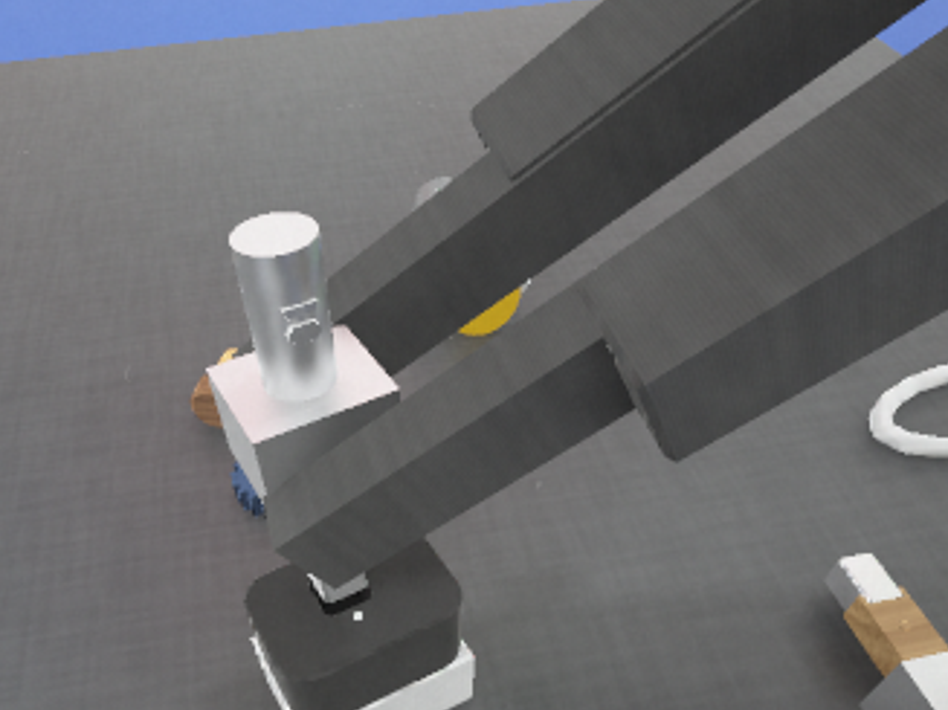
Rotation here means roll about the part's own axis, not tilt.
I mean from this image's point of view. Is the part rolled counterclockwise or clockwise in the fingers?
Counterclockwise
